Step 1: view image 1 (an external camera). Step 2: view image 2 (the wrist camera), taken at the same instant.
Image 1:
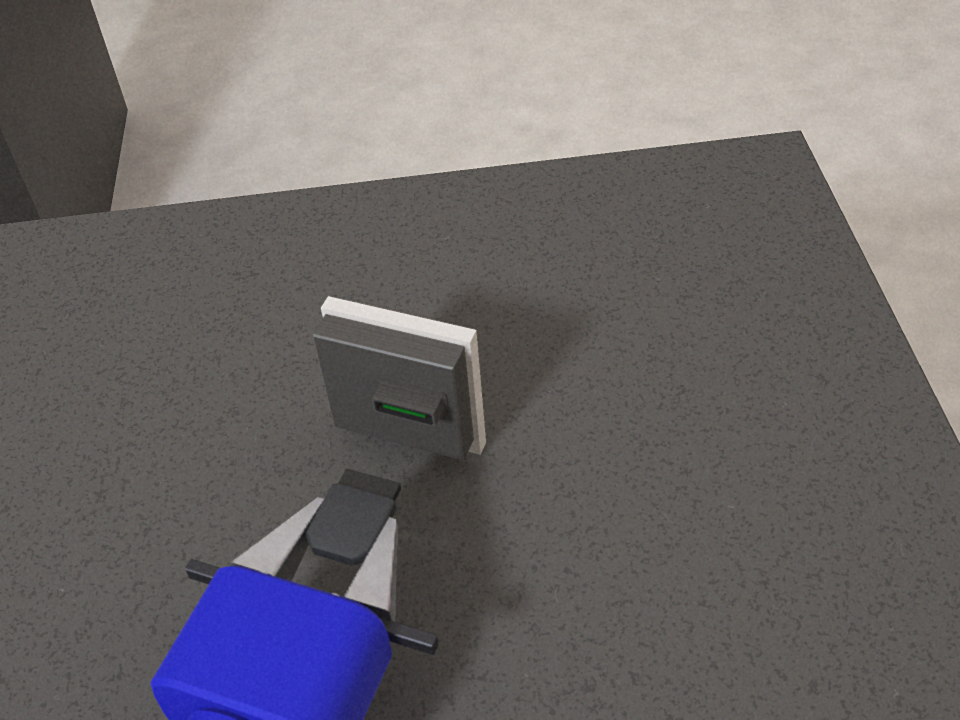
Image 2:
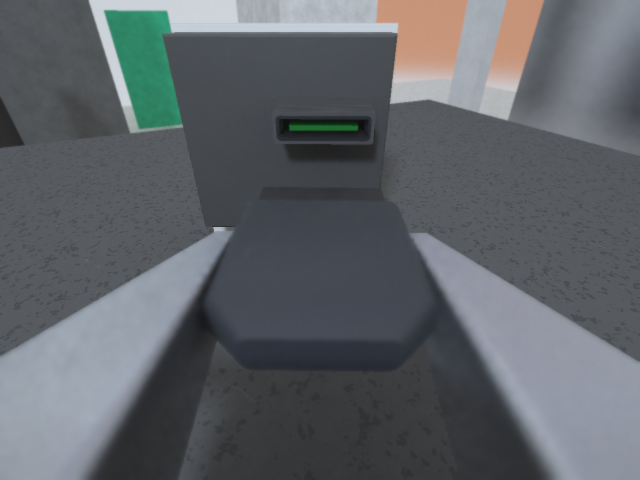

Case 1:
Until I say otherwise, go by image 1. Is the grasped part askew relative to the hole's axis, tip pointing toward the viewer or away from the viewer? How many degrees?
Away, 1°
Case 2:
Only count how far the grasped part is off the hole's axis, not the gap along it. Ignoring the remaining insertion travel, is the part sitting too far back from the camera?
Yes.
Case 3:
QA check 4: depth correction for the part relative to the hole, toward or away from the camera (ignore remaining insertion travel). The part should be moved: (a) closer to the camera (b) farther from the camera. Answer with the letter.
a
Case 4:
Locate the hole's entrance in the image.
[403, 412]
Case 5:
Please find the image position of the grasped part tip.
[373, 478]
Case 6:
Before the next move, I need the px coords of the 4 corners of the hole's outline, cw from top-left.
[375, 402], [429, 415], [430, 423], [377, 409]
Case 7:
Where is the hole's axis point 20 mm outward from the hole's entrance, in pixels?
[387, 443]
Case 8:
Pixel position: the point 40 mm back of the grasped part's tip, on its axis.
[338, 546]
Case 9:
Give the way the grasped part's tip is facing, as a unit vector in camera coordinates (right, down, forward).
[0.35, -0.70, 0.63]
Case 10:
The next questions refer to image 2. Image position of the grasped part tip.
[321, 196]
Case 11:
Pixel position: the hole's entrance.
[323, 128]
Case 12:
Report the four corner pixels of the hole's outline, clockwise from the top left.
[278, 119], [368, 119], [367, 138], [279, 137]
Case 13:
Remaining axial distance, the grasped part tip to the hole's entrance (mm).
37.3 mm
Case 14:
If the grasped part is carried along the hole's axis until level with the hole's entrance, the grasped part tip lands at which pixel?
[323, 147]
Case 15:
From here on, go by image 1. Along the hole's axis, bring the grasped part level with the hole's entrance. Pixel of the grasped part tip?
[404, 420]
